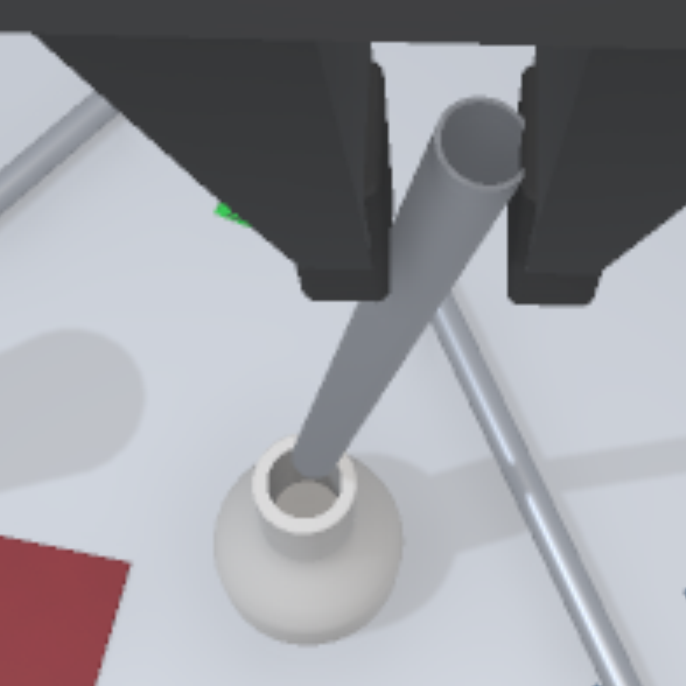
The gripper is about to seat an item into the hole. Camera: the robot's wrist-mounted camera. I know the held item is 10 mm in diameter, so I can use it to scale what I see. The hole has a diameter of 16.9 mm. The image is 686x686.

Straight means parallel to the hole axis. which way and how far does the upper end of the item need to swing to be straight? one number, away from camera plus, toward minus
+6°

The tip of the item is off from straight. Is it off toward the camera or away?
away

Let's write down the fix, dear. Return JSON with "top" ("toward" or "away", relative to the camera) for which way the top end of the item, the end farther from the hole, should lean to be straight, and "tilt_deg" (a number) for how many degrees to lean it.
{"top": "away", "tilt_deg": 6}

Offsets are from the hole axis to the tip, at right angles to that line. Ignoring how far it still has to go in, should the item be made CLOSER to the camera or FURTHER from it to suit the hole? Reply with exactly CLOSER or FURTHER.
CLOSER

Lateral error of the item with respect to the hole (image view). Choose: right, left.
Right

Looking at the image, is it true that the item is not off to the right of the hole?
No

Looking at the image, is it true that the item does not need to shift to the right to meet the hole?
Yes

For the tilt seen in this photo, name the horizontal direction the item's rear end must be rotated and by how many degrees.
Left, 6°

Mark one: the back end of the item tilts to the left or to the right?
right

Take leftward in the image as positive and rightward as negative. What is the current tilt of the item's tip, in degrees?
6°
